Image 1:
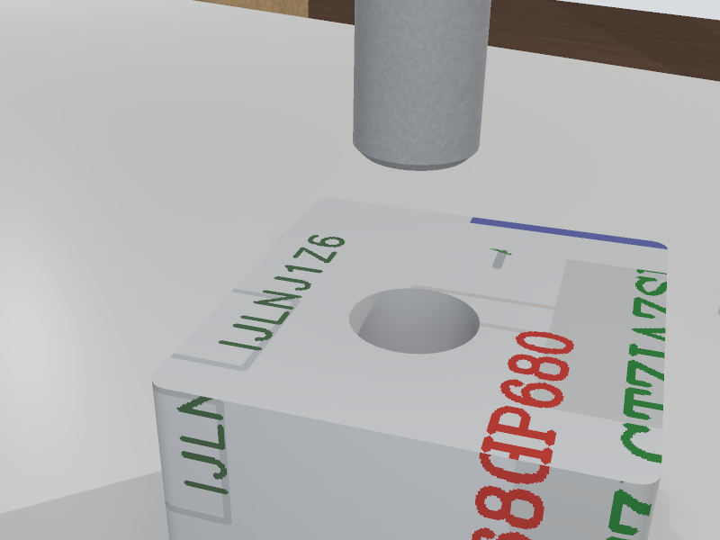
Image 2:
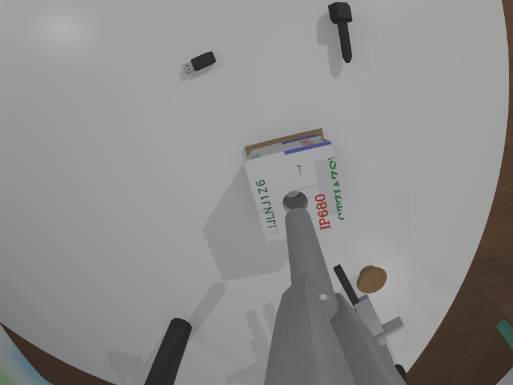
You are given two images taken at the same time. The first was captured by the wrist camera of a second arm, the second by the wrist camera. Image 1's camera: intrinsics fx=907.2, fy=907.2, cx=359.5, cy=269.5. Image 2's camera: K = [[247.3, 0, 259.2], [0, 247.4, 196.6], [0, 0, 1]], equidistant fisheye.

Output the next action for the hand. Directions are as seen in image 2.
It's lined up and straight, so push it straight in.
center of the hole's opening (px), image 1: (414, 319)
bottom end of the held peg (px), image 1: (415, 151)
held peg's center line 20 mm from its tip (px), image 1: (421, 33)
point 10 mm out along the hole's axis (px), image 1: (416, 271)
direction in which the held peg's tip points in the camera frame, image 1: [-0.02, 0.89, 0.46]
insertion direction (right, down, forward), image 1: [-0.01, 0.89, 0.45]
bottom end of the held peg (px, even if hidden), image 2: (297, 218)
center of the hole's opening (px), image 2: (295, 203)
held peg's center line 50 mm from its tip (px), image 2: (304, 251)
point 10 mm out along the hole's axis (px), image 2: (296, 207)
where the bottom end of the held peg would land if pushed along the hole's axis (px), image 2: (294, 204)
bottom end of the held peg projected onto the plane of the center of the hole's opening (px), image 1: (408, 320)
